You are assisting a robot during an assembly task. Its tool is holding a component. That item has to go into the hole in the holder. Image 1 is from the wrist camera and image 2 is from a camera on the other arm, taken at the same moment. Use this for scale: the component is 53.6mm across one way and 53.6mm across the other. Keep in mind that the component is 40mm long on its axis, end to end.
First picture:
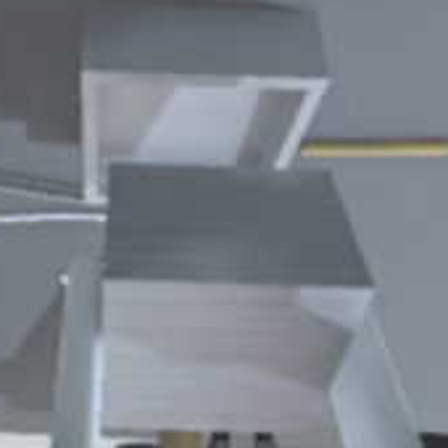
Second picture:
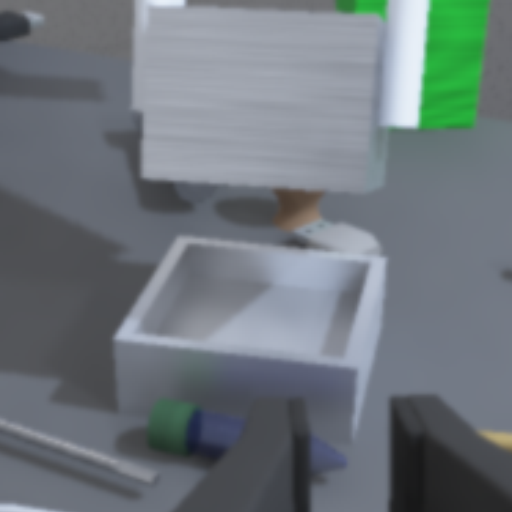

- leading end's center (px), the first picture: [205, 247]
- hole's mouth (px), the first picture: [189, 150]
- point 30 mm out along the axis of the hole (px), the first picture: [194, 239]
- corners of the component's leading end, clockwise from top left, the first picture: [108, 161], [329, 170], [281, 316], [104, 310]
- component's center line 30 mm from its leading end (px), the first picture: [216, 333]
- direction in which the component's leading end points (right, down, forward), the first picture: [0.00, -0.69, 0.72]
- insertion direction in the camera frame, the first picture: [-0.01, -0.90, 0.43]
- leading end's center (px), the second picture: [271, 182]
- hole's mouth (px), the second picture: [259, 295]
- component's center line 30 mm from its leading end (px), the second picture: [278, 62]
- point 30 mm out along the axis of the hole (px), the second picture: [260, 193]
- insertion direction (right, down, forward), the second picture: [-0.02, 0.84, 0.54]
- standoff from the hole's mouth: 32.9 mm
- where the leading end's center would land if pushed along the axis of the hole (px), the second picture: [269, 294]
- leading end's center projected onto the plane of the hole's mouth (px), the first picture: [198, 147]

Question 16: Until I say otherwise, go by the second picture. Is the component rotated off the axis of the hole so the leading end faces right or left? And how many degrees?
left, 2 deg

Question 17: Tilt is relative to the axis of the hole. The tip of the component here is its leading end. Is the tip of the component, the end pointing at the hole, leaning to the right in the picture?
No

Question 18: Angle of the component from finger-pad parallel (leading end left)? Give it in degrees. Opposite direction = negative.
0

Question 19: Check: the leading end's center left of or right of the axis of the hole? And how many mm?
right, 2.7 mm

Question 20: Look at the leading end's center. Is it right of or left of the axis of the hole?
right

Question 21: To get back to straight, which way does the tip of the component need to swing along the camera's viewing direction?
Away from the camera

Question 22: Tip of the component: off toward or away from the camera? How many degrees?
Toward, 20°

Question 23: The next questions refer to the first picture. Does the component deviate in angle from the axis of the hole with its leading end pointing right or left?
left

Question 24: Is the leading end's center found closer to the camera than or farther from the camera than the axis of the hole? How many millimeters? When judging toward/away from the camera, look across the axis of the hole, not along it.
closer, 0.7 mm
